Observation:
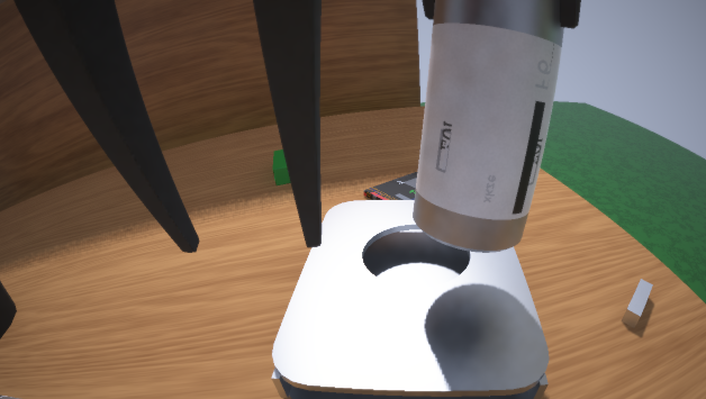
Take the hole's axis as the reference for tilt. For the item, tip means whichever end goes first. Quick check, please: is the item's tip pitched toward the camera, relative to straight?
Yes

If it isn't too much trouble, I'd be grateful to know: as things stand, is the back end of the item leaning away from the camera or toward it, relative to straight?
Away

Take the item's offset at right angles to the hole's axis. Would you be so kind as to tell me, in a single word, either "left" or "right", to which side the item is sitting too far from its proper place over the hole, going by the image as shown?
right

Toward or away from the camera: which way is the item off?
Toward the camera

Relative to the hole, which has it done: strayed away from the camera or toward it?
toward

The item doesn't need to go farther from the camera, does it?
Yes, it does.

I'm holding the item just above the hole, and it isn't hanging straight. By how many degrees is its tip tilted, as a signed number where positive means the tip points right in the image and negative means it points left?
-7°

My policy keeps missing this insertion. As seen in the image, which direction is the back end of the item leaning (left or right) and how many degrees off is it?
Right, 7 degrees

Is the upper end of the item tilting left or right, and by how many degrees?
Right, 7 degrees
